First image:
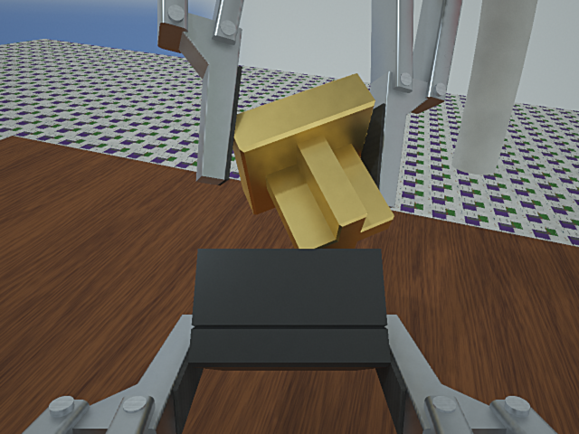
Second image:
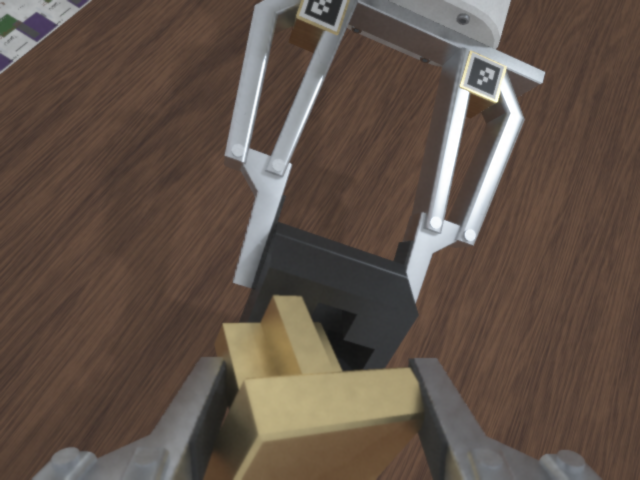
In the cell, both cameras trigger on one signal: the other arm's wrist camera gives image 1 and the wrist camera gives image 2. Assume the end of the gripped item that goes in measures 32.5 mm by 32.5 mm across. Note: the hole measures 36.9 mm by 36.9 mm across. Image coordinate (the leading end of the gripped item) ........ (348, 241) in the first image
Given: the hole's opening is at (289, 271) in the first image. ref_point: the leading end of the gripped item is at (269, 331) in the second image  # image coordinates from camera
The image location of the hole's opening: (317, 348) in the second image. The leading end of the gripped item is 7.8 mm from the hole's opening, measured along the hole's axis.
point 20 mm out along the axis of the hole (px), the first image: (289, 215)
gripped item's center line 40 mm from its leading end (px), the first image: (298, 147)
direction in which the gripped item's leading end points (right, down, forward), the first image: [0.39, 0.83, -0.40]
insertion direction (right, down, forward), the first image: [0.00, 0.93, -0.37]
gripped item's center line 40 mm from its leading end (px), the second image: (311, 455)
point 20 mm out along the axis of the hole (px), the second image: (316, 394)
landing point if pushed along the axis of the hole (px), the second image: (271, 315)
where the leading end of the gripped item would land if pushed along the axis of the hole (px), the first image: (349, 264)
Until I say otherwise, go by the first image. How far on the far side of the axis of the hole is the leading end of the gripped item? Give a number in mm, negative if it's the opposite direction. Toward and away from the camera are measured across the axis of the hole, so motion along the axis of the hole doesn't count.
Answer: -7
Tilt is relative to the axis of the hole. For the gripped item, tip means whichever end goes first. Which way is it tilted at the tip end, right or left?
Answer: right
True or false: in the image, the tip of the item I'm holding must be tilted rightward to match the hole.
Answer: False
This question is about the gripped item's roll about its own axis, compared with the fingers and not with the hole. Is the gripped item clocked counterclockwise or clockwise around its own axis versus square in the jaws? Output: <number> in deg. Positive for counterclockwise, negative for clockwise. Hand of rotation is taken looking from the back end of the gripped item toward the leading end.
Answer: -23
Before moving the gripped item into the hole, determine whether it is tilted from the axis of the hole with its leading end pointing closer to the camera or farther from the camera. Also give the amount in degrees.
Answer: closer, 2°
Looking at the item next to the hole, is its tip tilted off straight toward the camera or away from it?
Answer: Its tip is tilted off toward the camera.
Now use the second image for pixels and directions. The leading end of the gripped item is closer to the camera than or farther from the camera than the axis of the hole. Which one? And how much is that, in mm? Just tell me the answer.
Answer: closer, 13 mm
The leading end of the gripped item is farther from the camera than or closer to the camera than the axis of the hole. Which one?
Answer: closer
